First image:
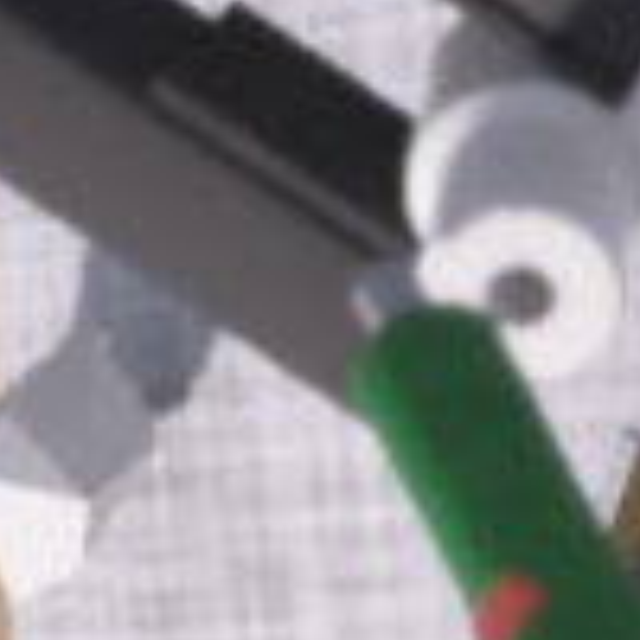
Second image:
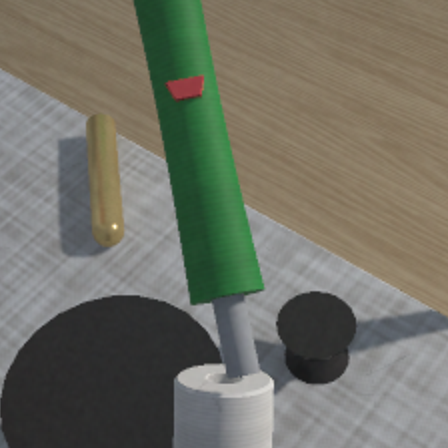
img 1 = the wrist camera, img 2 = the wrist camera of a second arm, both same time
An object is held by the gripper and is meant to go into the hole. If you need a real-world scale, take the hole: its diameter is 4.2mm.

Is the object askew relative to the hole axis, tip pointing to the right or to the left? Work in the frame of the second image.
Right
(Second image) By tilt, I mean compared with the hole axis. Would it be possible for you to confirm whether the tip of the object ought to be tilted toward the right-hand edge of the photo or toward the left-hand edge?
It ought to be tilted toward the left-hand edge.
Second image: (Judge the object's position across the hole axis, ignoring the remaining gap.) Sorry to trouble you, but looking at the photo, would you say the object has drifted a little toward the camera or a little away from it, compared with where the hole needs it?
toward
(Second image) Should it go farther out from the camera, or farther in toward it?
Farther out from the camera, 7 mm.
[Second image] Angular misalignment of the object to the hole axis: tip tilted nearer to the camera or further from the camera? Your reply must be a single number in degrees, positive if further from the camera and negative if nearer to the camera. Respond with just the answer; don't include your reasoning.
-17
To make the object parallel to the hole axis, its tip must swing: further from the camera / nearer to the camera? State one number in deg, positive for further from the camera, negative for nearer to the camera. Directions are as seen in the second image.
17
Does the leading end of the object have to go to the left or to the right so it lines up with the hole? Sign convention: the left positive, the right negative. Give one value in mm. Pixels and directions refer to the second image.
2
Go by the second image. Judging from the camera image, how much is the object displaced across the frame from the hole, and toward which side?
2 mm toward the right
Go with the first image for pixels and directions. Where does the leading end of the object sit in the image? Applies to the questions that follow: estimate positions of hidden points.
(386, 287)
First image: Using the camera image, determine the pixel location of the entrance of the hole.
(521, 296)
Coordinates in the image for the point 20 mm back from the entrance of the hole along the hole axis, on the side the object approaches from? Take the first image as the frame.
(499, 517)
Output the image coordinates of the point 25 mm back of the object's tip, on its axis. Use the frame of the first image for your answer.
(525, 547)
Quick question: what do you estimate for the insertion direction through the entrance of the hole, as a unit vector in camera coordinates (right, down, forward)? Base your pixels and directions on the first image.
[0.02, -0.47, 0.88]
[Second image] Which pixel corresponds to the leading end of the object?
(243, 375)
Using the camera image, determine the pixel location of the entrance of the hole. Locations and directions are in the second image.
(223, 378)
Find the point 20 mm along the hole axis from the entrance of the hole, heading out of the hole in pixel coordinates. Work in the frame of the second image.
(226, 209)
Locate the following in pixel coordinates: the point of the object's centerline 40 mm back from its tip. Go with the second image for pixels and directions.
(174, 34)
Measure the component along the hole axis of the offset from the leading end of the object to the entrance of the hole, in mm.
3 mm
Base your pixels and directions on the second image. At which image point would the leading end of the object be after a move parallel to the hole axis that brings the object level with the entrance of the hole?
(243, 399)
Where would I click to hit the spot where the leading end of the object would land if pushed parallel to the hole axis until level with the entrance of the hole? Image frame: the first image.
(391, 260)
